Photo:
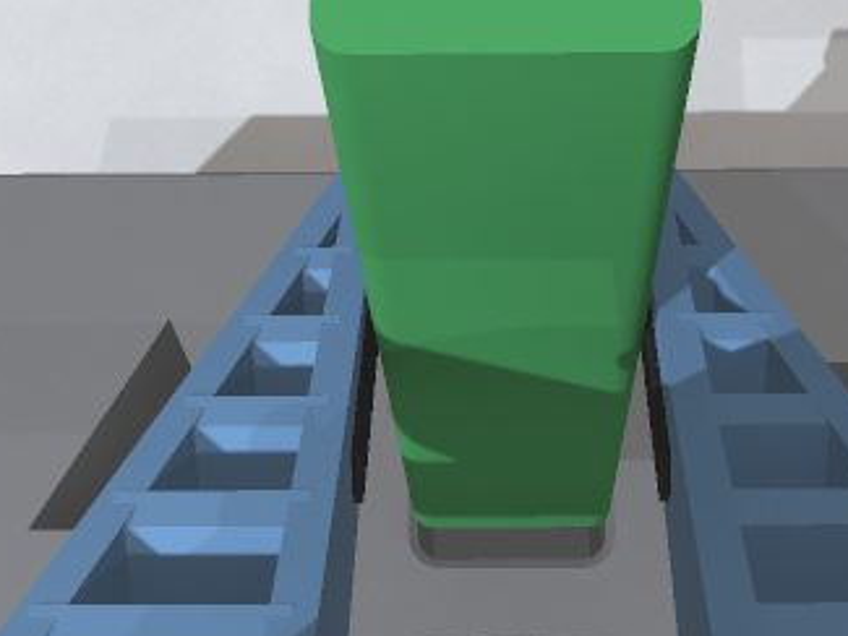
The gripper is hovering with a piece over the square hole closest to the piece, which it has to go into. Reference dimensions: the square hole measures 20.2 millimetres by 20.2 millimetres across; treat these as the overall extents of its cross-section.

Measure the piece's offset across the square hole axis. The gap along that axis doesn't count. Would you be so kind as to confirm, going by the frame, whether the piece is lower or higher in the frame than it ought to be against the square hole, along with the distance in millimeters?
Lower, 1.1 mm

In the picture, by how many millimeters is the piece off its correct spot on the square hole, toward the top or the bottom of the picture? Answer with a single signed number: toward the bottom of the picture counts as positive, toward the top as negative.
+1.1 mm

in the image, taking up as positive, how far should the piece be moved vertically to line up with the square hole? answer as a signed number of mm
+1.1 mm
